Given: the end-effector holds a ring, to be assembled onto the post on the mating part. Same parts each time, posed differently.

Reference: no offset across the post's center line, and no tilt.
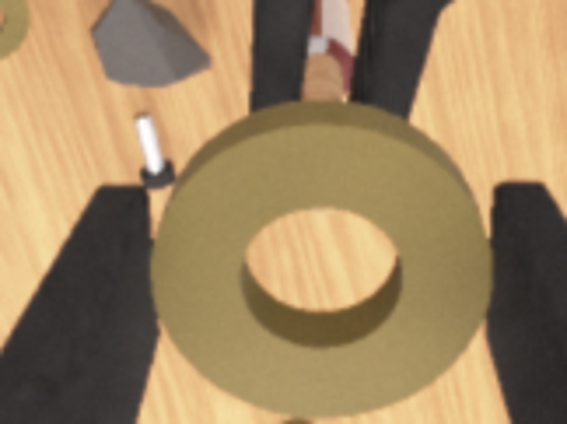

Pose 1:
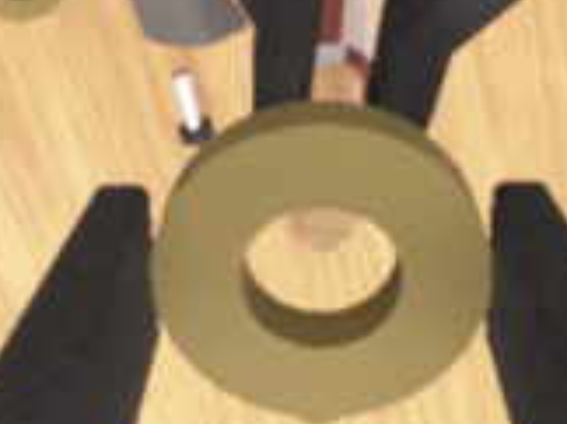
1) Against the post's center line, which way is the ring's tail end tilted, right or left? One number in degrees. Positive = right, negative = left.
+3
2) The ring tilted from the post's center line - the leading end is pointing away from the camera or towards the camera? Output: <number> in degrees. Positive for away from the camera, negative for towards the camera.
+5
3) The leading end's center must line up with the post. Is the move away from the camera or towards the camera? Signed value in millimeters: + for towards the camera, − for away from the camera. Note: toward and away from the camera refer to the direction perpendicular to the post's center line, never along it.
-3.2
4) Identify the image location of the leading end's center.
[321, 246]
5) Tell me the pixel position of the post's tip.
[322, 233]

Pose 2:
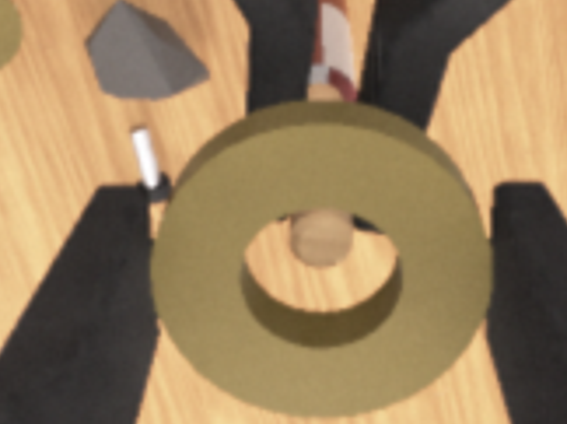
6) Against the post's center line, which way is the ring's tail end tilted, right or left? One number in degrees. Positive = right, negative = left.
0
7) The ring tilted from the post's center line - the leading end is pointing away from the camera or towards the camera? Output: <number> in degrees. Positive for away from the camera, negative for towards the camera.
0
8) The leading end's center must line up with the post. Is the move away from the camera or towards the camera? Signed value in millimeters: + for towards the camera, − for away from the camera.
-1.9
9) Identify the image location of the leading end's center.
[321, 246]
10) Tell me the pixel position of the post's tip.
[321, 246]

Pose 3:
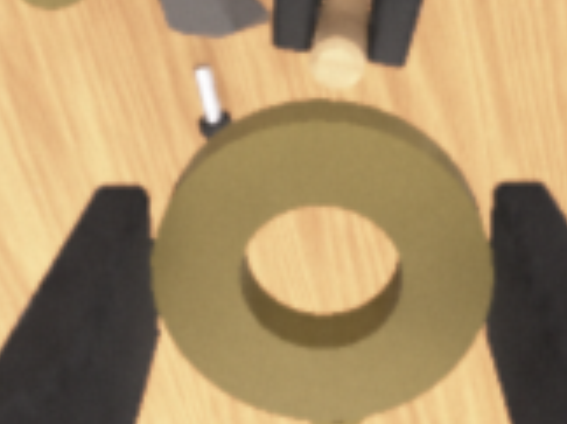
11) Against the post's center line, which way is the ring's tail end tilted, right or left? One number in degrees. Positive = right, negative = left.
+3
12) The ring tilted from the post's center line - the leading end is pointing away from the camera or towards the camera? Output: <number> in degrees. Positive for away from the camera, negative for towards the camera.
+3
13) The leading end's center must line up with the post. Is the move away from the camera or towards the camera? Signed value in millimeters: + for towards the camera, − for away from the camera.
+13.8
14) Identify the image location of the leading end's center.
[322, 247]
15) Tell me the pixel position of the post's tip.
[335, 66]
